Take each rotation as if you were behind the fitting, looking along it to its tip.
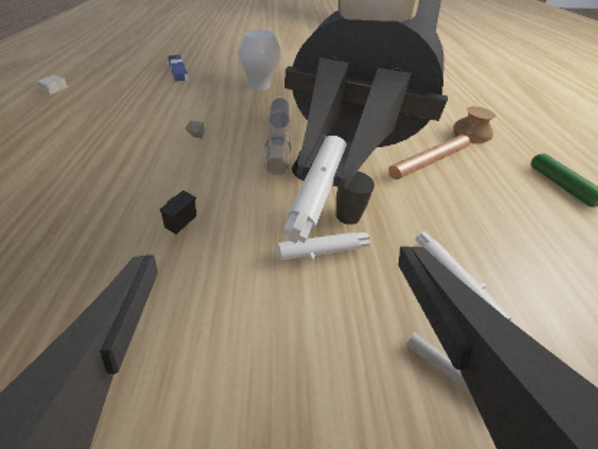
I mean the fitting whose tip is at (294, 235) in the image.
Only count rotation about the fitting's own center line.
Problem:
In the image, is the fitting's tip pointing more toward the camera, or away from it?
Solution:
toward
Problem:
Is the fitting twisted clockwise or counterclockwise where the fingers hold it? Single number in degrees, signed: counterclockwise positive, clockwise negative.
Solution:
8
